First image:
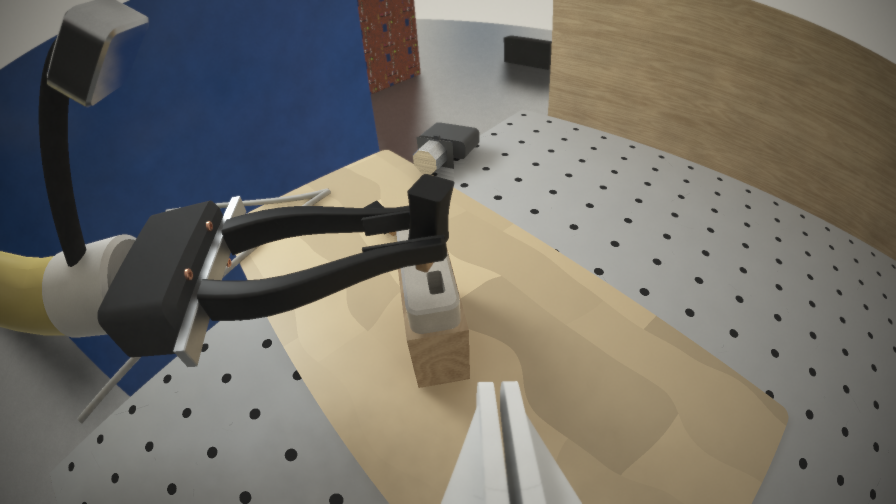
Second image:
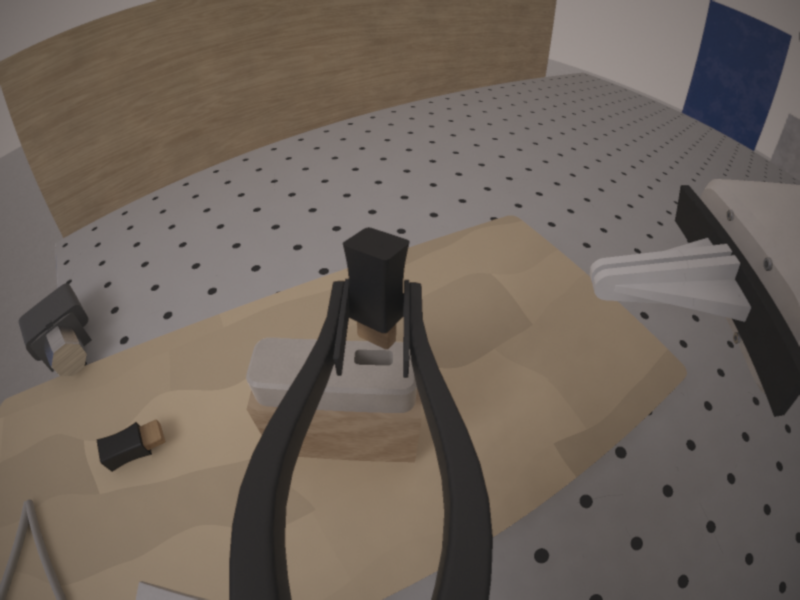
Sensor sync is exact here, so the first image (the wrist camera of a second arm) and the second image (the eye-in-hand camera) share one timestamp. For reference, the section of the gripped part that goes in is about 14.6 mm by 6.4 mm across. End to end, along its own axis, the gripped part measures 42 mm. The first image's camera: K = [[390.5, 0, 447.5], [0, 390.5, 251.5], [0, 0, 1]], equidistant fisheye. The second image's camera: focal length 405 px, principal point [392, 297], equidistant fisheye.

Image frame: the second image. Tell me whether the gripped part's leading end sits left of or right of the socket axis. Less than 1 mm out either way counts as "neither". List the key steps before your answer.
Tip at [376, 338], socket at [373, 357]
Gap along the axis ≈ 16.3 mm
Pushed straight in, it lands at [377, 363]
Its miss has a component of 3.5 px right
Scale that way ≈ 2.43 px/mm
Offset = 3.5 / 2.43 = 1.4 mm
=> Right

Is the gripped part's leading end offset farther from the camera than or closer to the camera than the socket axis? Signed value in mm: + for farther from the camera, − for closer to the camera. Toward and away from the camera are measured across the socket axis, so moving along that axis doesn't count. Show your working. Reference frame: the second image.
The second image: tip at [376, 338], socket at [373, 357]
The first image: tip at [427, 262], socket at [435, 282]
Let g be the gap along the axis, d the offset away from the second image's camera, and s the offset to the right in the second image
s ≈ 1.4 mm
In the second image it looks 7.1 mm out along the axis: 0.59 g + 0.81 d - 0.01 s = 7.1
In the first image it looks -2.9 mm across the axis (right is positive): 0.99 d + 0.15 s = -2.9
Solving: g = 16.4 mm, d = -3.1 mm
=> -3.1

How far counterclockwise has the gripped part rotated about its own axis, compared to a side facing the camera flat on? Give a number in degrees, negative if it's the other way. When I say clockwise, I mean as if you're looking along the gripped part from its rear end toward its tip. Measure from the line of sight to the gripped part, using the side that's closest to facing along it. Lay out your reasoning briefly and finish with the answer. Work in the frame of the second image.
Across its tip, its midline runs from [361, 331] to [391, 345]
Square to the camera, that would run from [358, 338] to [394, 338]
So it's rolled about 35° clockwise
=> -35

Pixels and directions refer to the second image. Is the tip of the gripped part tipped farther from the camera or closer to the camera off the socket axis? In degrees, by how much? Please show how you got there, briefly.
If it were straight, the gripped part would be seen about 39° from end-on
It's seen about 46° from end-on
Its rear end leans 46 - 39 = 7° farther from the camera, so its tip points closer to the camera
=> Closer, 7 degrees

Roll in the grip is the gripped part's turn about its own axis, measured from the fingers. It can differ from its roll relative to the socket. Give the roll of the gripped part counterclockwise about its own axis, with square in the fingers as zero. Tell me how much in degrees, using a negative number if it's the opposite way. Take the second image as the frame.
-32

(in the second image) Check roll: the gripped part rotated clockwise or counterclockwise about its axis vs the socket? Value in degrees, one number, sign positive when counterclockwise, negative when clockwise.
-32

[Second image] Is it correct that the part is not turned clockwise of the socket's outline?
No

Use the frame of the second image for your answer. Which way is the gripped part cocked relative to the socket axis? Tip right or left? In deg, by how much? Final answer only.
Left, 1 degree

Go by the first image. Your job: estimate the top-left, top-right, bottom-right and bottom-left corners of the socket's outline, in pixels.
[425, 272], [440, 270], [446, 292], [430, 295]

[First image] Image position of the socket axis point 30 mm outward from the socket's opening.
[430, 236]

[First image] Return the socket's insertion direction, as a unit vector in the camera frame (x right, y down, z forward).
[0.06, 0.74, 0.67]

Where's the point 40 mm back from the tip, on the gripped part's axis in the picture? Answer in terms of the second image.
[376, 246]

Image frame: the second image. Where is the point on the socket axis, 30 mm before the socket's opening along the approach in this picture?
[371, 307]

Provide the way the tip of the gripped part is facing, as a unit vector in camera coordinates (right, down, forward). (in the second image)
[-0.02, 0.79, 0.61]

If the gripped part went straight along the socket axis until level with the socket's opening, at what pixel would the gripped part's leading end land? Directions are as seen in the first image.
[430, 285]

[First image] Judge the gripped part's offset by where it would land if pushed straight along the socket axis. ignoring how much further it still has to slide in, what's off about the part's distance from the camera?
it's too close

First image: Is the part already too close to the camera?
Yes
